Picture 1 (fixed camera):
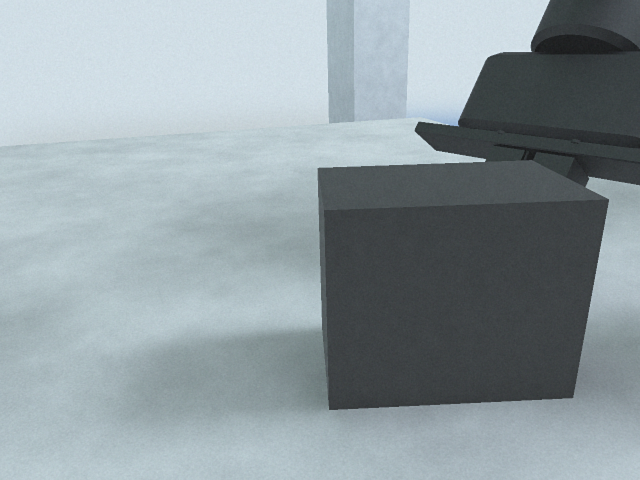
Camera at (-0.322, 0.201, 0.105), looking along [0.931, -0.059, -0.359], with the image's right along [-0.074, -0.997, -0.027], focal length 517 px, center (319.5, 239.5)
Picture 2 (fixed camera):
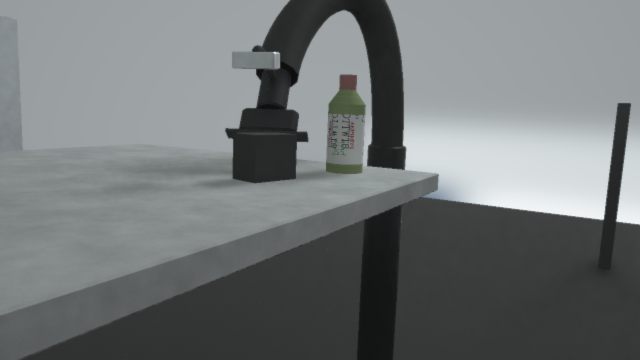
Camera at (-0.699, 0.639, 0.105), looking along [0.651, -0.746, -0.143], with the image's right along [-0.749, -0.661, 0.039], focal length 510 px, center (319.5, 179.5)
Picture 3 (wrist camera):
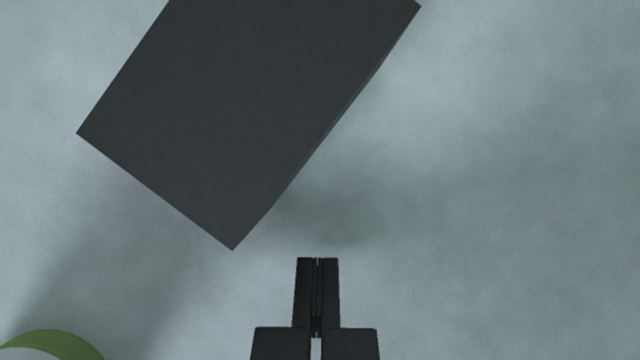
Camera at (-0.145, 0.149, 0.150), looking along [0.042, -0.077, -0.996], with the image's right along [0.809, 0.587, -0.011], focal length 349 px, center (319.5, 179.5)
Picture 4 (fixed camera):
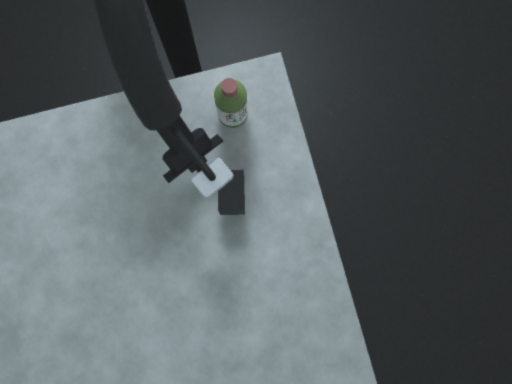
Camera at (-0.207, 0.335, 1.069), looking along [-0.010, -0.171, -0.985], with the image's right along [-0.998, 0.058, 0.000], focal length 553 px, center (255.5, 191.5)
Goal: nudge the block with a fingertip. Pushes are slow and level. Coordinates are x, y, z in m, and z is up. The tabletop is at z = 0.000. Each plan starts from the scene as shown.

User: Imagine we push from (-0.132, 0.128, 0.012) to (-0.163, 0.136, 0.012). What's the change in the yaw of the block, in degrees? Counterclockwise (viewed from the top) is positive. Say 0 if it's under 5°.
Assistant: -22

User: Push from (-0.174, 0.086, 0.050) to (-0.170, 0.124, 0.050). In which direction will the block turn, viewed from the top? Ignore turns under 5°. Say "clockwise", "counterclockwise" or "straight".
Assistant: straight
